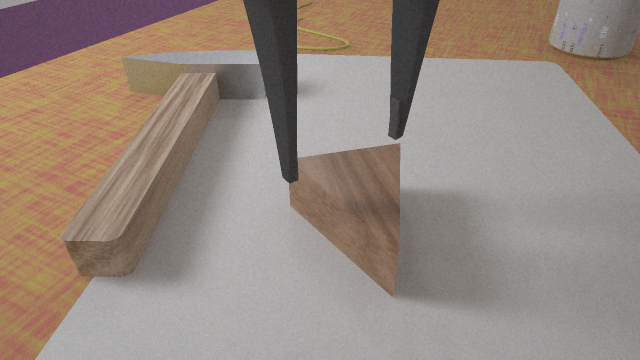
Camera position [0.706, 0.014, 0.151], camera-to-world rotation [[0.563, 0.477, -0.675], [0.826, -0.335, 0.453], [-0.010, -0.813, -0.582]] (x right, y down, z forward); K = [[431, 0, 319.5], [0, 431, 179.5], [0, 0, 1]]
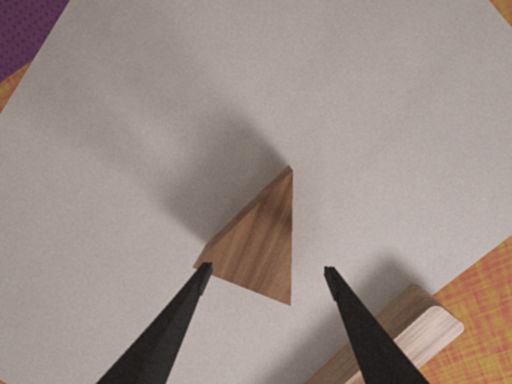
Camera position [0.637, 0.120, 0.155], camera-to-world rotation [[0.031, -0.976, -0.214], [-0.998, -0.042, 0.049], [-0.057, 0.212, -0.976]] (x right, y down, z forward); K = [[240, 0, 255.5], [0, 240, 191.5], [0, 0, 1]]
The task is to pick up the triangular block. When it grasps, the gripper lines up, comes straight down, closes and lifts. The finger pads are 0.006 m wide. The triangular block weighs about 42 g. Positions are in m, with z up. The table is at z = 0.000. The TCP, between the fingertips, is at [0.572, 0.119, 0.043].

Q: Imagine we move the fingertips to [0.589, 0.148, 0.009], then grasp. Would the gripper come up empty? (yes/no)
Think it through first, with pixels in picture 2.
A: Open fingertips: [180, 213] and [268, 215]
Their height above the table: 0.009 m
Way in: a finger hits the triangular block at [270, 222].
Answer: yes

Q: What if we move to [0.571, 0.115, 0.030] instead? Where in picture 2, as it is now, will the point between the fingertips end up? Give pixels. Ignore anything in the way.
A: [274, 259]

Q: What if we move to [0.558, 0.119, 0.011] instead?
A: [267, 262]
